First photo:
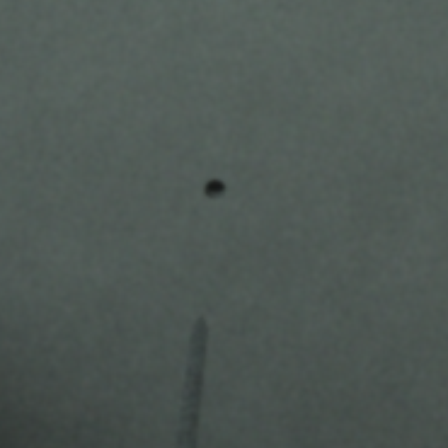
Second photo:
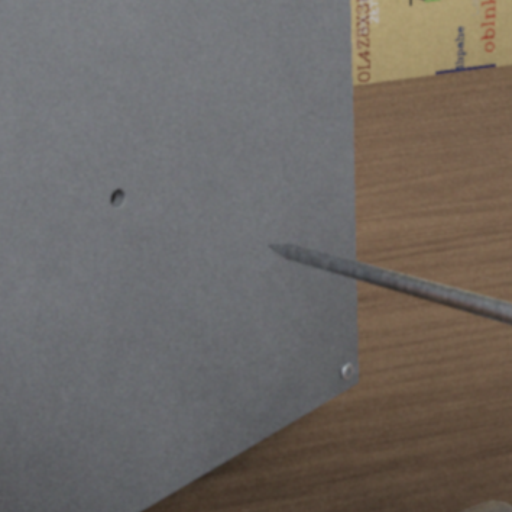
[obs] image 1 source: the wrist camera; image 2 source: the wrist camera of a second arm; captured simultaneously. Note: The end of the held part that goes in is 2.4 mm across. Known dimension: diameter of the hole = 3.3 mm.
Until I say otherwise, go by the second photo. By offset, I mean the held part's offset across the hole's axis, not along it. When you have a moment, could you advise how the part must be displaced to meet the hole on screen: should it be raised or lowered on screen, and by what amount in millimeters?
Raised, 1 mm
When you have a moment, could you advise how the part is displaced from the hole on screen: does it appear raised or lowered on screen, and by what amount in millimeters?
Lowered, 1 mm
